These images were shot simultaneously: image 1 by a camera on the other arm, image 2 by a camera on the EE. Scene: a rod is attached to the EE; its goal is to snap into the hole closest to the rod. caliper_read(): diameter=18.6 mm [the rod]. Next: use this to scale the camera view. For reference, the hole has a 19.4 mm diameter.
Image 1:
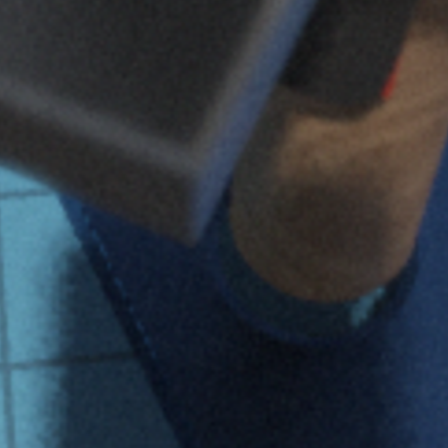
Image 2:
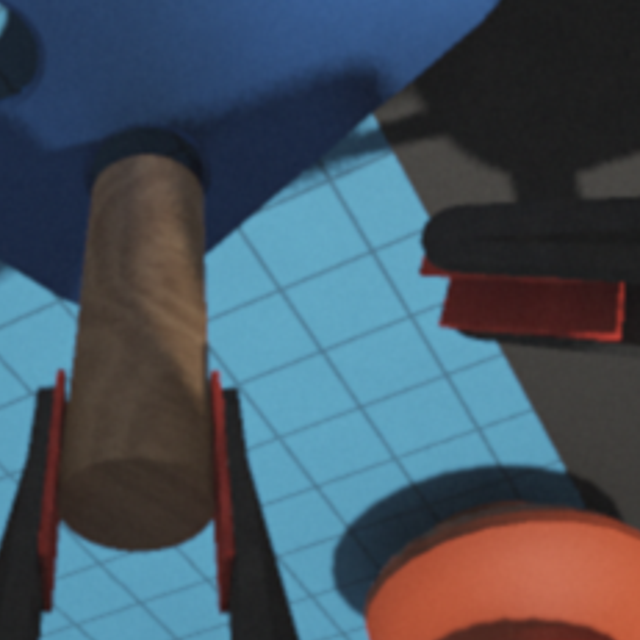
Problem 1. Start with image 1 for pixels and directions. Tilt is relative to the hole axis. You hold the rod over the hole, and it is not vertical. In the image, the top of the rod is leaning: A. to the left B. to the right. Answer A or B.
A
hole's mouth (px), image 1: x=312, y=245
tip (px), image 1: x=322, y=216
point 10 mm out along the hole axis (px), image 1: x=324, y=202
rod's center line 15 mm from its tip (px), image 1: x=338, y=138
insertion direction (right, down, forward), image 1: [-0.03, 0.52, 0.85]
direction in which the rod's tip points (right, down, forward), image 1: [0.00, 0.56, 0.83]
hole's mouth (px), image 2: x=147, y=176
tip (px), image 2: x=147, y=200
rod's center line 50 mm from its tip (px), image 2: x=136, y=464
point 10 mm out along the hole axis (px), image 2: x=147, y=212
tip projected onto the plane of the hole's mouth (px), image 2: x=147, y=175
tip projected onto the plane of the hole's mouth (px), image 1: x=314, y=246
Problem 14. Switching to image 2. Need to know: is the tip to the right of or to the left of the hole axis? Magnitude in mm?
0.0 mm
